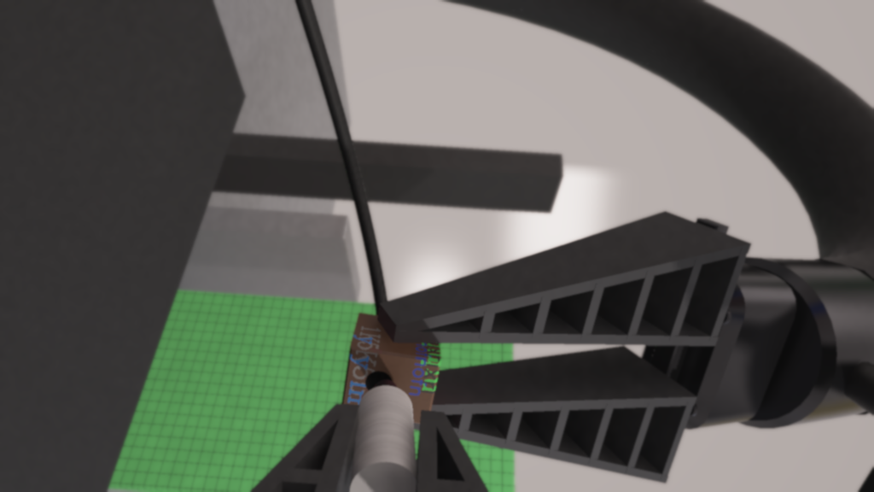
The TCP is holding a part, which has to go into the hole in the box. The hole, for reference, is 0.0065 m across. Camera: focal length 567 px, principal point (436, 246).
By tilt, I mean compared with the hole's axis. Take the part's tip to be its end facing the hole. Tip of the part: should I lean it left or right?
Right.

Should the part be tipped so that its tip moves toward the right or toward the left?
Its tip should move toward the right.

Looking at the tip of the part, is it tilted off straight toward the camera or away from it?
Away

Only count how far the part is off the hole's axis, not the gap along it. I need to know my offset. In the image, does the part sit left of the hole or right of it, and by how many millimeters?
Right of it, 1.8 mm

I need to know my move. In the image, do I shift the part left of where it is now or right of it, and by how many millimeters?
Left of it, 1.8 mm

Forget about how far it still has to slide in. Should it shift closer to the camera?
Yes

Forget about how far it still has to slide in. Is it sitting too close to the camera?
No
